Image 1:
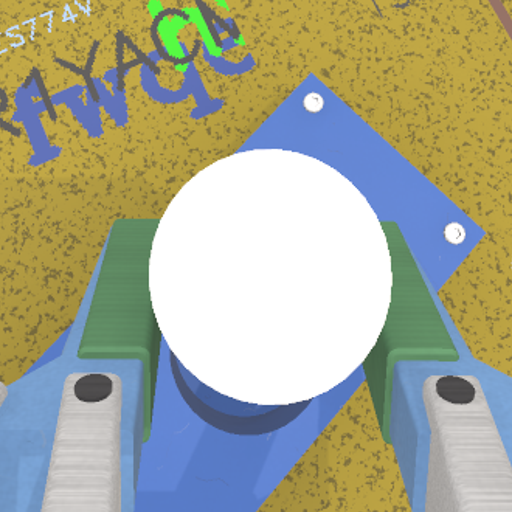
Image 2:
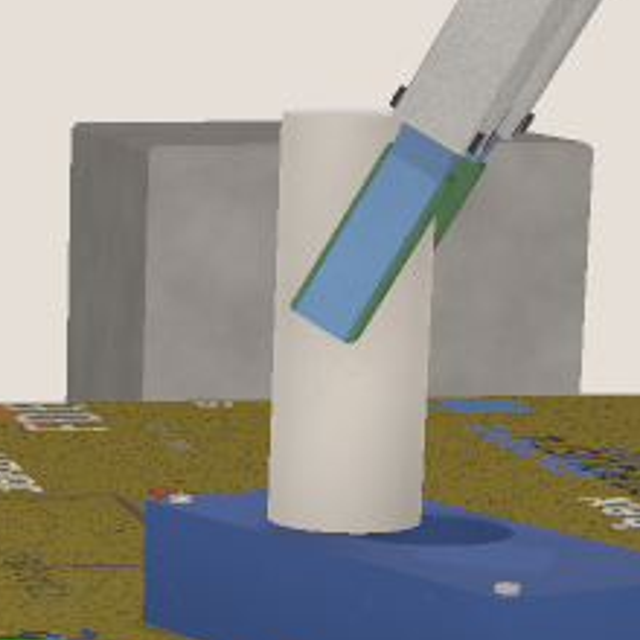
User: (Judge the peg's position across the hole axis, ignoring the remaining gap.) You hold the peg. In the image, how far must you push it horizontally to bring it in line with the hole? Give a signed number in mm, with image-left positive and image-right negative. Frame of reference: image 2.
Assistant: -17 mm

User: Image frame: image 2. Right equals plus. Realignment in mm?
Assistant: 17 mm

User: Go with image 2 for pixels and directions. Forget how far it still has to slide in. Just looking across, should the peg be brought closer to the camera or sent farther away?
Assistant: closer

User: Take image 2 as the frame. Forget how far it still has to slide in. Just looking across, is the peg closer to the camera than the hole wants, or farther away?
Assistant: farther away

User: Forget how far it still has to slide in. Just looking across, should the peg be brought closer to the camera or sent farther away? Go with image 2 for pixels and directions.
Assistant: closer
